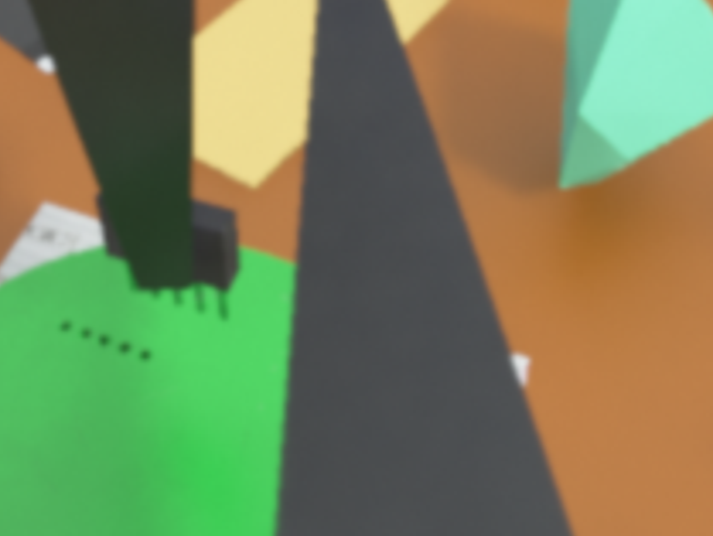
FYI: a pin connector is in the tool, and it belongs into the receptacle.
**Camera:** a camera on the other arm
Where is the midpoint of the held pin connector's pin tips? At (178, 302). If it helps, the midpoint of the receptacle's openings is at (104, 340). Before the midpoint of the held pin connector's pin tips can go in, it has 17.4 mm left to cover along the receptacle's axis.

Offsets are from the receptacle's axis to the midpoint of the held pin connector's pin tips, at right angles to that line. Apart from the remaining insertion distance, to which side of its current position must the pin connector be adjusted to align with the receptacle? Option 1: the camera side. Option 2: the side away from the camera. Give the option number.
2

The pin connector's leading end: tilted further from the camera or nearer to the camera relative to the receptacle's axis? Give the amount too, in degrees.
0°

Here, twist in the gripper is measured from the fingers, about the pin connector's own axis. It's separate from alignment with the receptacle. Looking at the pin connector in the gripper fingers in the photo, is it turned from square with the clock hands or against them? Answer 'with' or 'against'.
with

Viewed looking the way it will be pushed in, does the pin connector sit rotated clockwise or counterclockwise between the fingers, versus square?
clockwise
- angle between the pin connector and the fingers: 0°
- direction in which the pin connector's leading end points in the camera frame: [0.01, 0.73, 0.69]
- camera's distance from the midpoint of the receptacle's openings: 22.8 cm
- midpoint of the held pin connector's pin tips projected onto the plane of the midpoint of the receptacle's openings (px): (189, 370)
